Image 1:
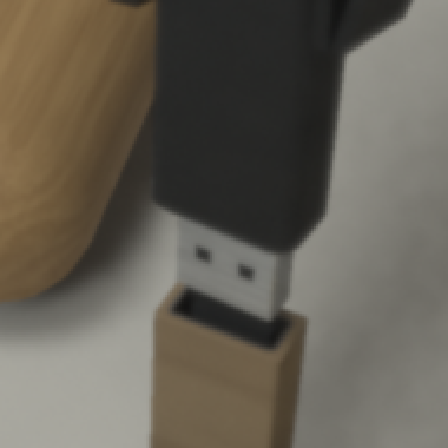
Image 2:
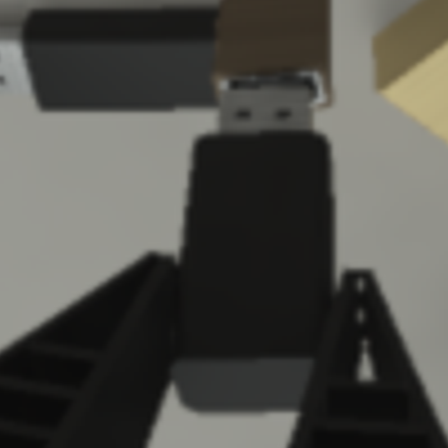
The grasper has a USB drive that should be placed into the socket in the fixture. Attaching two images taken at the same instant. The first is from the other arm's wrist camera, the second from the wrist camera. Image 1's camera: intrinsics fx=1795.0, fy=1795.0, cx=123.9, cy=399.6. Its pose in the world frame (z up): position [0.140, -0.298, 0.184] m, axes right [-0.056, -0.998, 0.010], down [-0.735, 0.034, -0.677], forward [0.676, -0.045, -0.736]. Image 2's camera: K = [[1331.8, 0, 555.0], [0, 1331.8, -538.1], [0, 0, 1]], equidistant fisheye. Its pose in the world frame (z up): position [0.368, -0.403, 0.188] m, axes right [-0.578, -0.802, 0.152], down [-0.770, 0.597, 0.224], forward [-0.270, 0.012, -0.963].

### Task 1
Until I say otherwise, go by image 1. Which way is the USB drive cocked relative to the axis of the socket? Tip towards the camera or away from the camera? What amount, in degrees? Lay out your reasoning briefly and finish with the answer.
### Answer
Tip at [232, 290]
30 mm back along its center line: [248, 65]
If it were straight, that would be at [248, 68]
The difference has a component of 2.7 px away from the camera
At about 6.23 px/mm, that's 2.7 / 6.23 = 0.4 mm
Its rear end leans asin(0.4 / 30) = 1° that way, so its tip points towards the camera
So: 1 degree towards

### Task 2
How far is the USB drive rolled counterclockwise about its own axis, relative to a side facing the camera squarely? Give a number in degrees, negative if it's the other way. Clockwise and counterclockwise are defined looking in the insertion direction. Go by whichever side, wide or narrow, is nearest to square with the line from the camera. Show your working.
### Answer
Across its tip, its midline runs from [185, 270] to [279, 310]
Square to the camera, that would run from [177, 286] to [286, 294]
So it's rolled about 27° clockwise
So: -27

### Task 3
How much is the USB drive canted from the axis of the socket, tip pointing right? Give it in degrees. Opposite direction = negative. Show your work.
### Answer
Tip at [232, 290]
30 mm back along its center line: [248, 65]
If it were straight, that would be at [248, 68]
The difference has a component of 0.3 px left
At about 10.25 px/mm, that's 0.3 / 10.25 = 0.0 mm
Its rear end leans asin(0.0 / 30) = 0° that way
So: 0
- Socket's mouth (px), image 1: [230, 316]
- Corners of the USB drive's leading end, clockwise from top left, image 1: [195, 258], [289, 298], [269, 322], [174, 281]
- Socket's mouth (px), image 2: [272, 91]
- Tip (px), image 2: [267, 99]
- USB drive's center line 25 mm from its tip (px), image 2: [260, 227]
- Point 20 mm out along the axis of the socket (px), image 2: [269, 190]
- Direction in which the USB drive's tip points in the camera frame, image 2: [-0.14, -0.21, 0.97]
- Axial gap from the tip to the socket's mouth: 2.9 mm
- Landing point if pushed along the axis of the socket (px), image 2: [267, 86]
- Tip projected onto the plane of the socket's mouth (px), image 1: [230, 309]

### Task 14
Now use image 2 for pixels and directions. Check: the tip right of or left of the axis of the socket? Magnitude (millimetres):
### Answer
0.7 mm left

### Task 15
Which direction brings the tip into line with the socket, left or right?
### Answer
Right
